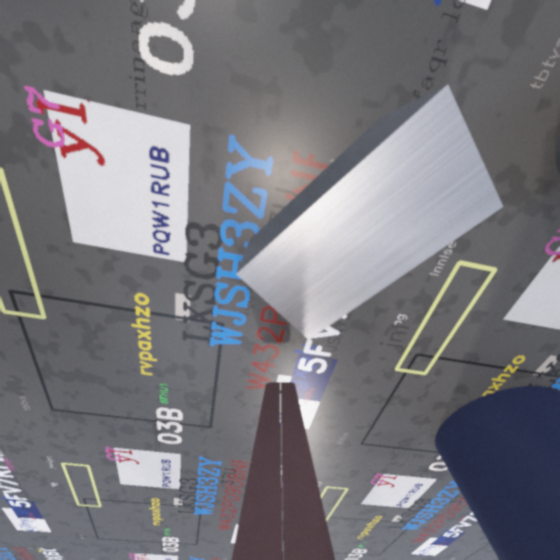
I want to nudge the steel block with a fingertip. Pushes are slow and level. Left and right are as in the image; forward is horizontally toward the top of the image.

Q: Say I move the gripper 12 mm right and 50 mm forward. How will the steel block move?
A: It slides along with almost no turn.

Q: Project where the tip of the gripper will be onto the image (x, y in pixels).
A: (314, 284)

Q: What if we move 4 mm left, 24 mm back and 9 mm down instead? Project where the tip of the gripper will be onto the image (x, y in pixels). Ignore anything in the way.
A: (272, 402)

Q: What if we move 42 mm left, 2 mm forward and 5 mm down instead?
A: (187, 374)

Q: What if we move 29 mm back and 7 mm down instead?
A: (280, 413)
